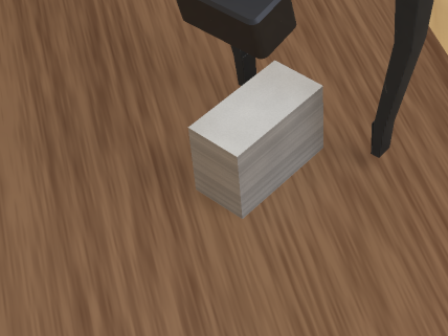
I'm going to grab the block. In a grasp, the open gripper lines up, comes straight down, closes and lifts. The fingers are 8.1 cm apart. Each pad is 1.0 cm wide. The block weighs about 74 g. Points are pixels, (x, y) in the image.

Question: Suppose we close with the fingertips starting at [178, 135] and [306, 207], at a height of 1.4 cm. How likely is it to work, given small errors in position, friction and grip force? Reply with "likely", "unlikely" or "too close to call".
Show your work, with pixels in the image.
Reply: Way in: clear.
The fingers overlap it by 2.9 cm from their tips.
Width at the pads: 3.0 cm
Once gripped, the pads press on it head-on.
Weight: about 74 g
Center of mass: [258, 138], 1.7 cm horizontally from the middle of where it's gripped
The pads can hold that.
Answer: likely
